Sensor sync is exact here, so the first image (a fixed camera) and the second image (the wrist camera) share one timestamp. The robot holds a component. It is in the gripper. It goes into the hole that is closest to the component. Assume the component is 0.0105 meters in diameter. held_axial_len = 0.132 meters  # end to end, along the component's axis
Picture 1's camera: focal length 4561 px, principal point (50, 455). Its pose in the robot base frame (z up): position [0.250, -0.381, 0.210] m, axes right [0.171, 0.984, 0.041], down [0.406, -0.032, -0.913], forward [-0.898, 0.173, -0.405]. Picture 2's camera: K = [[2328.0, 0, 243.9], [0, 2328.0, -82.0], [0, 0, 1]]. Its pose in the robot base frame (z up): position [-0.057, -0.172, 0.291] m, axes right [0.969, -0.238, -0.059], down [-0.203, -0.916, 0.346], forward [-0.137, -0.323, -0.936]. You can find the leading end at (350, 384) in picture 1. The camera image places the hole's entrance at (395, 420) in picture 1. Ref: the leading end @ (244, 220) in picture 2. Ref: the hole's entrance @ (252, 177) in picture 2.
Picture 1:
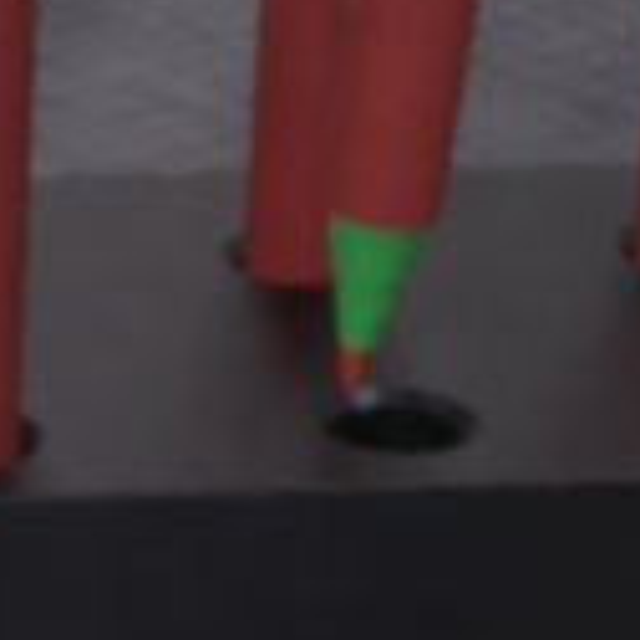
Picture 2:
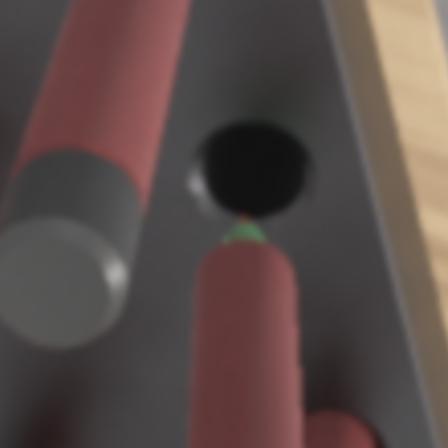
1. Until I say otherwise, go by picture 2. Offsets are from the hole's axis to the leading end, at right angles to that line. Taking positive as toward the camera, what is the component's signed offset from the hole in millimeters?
-4.2 mm

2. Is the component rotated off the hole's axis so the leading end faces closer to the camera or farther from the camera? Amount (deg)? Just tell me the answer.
Farther, 5°

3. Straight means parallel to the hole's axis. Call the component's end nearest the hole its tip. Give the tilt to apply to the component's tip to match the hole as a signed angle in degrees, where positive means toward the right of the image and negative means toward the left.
+3°

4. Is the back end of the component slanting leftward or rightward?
It slants rightward.
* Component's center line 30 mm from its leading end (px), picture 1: (404, 61)
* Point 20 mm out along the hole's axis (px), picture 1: (412, 200)
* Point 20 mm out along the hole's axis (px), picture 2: (241, 263)
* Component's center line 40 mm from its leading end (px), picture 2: (244, 384)
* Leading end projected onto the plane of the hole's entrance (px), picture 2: (245, 209)
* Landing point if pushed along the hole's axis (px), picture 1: (347, 413)

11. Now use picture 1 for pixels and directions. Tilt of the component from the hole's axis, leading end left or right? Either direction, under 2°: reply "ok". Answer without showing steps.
Left
